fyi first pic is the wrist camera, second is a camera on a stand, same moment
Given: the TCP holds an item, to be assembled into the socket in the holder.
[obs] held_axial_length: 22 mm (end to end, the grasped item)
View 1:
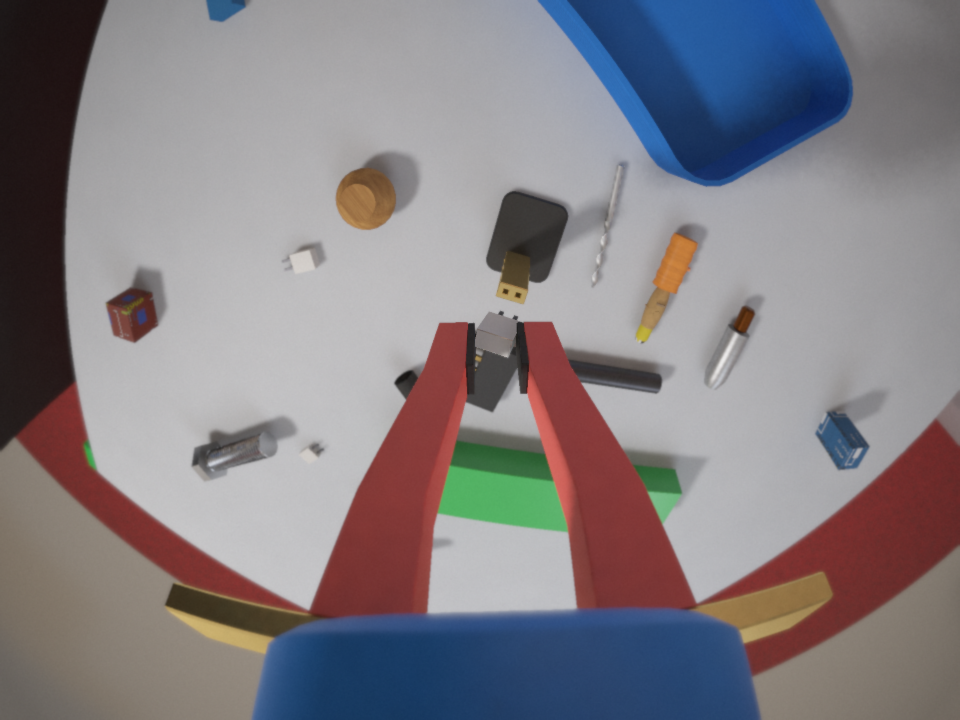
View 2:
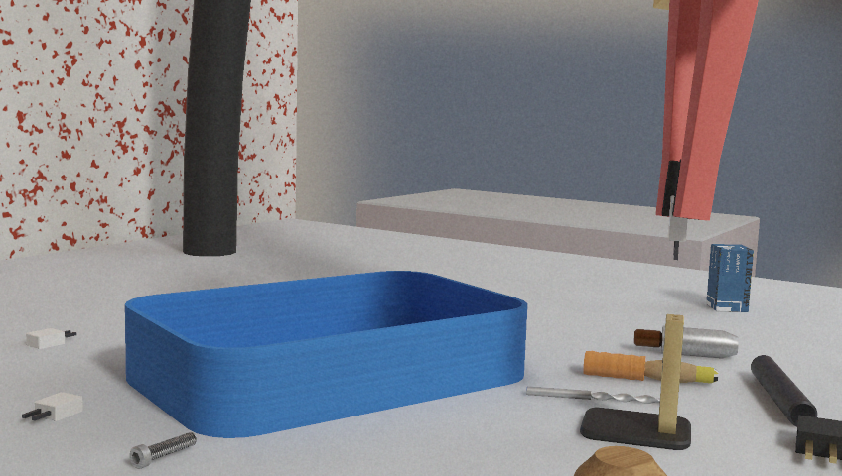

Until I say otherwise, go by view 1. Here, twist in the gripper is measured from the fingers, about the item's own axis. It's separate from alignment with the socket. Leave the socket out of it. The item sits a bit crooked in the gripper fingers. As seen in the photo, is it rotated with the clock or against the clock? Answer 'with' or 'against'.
with

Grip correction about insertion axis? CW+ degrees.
-14°

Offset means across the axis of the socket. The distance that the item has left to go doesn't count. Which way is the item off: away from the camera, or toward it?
toward

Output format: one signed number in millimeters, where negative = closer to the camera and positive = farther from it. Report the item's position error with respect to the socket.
-1.4
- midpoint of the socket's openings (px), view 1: (511, 293)
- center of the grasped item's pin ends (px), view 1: (508, 315)
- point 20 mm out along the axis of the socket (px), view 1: (508, 314)
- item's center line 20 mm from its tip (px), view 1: (494, 340)
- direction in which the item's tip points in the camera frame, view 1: [0.27, -0.46, 0.84]
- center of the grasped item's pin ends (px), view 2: (675, 257)
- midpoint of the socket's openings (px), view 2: (675, 317)
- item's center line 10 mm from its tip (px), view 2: (677, 231)
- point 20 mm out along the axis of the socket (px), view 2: (678, 266)
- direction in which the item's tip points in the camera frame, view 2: [0.01, 0.95, 0.30]
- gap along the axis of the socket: 23.4 mm
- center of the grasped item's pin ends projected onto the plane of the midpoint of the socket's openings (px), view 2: (671, 317)
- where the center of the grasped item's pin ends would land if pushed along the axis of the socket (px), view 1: (512, 290)
